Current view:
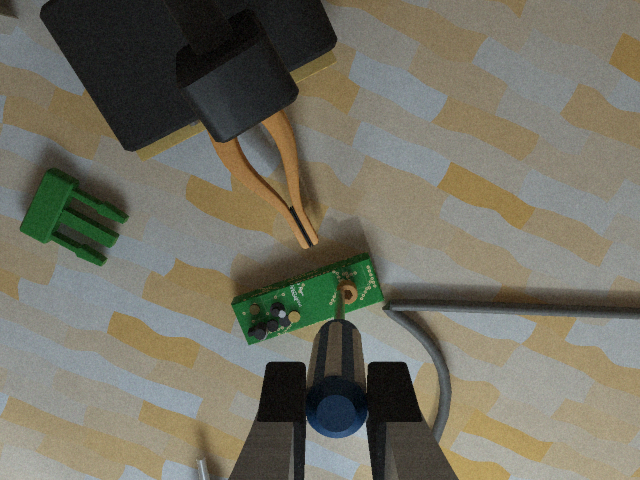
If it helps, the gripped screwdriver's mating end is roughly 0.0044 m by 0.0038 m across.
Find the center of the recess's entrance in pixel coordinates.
(347, 294)

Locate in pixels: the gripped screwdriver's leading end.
(340, 293)

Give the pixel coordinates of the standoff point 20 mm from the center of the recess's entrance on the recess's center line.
(348, 310)

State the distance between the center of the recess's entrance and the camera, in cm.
27.3 cm

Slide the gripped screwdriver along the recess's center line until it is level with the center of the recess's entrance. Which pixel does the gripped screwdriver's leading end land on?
(340, 293)

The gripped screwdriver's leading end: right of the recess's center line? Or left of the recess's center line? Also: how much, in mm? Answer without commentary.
3.2 mm left

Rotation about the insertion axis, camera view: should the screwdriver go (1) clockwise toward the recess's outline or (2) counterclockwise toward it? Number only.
2

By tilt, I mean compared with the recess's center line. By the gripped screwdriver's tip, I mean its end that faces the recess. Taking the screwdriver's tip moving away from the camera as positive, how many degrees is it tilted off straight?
9°

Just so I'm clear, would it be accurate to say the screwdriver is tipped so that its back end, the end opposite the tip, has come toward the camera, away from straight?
Yes

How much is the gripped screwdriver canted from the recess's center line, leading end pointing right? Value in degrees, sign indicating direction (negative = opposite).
1
